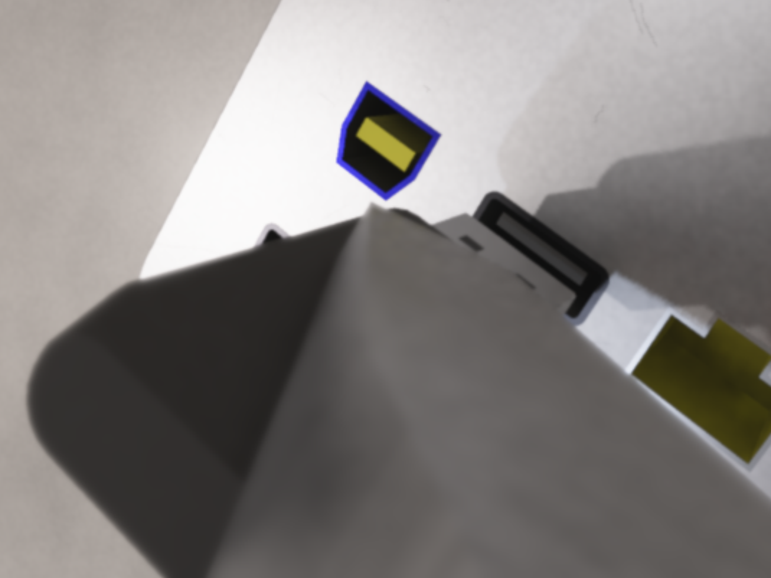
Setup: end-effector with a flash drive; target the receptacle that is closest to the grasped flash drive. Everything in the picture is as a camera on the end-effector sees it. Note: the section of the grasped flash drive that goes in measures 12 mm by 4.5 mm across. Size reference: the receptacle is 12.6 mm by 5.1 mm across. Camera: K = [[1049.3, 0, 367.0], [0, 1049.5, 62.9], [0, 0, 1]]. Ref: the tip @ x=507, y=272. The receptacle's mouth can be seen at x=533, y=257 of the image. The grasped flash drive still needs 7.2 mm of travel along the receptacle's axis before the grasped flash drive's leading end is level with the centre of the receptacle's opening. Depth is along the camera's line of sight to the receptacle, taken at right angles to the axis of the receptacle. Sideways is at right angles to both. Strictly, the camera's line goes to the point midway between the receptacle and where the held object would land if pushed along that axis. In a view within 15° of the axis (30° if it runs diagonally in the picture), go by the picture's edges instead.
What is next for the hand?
It's lined up and straight, so push it straight in.
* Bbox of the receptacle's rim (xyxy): [466, 195, 604, 321]
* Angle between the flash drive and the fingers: 30°
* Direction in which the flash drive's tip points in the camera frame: [0.46, -0.01, 0.89]
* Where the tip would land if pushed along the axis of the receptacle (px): x=533, y=257
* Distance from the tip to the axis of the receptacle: 0.01 cm
